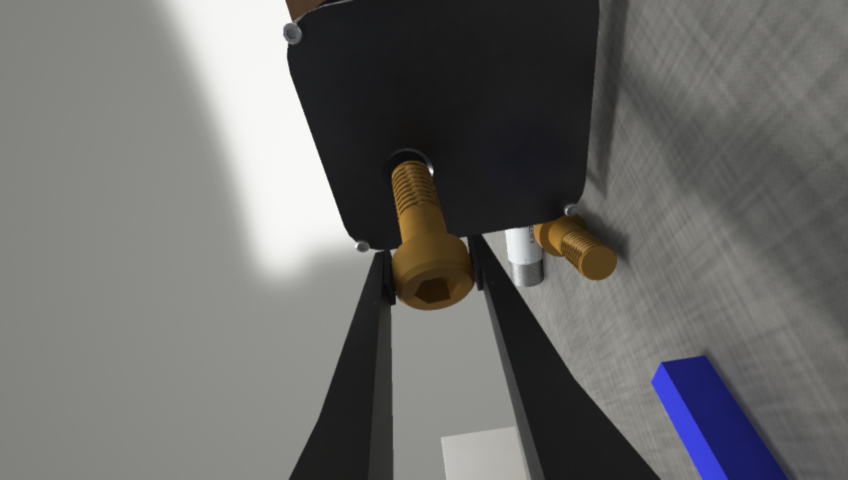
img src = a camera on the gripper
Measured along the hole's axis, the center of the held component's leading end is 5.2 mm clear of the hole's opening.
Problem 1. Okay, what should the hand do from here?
Swing the held component's tail end 5 degrees left and 12 degrees toward the camera, pivoting on its tip. Shift the held component 1.4 mm left and 0.9 mm away from the camera. Then slide it straight in.
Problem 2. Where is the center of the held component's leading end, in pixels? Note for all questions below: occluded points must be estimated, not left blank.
[411, 175]
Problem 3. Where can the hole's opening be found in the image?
[407, 172]
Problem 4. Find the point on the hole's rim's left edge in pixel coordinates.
[386, 173]
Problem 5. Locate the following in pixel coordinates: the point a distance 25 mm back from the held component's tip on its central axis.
[421, 219]
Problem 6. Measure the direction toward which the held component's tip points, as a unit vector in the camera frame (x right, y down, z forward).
[-0.16, -0.73, 0.67]
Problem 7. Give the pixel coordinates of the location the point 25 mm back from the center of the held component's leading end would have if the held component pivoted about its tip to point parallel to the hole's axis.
[413, 209]
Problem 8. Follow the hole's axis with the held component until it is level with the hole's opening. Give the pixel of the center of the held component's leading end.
[410, 170]
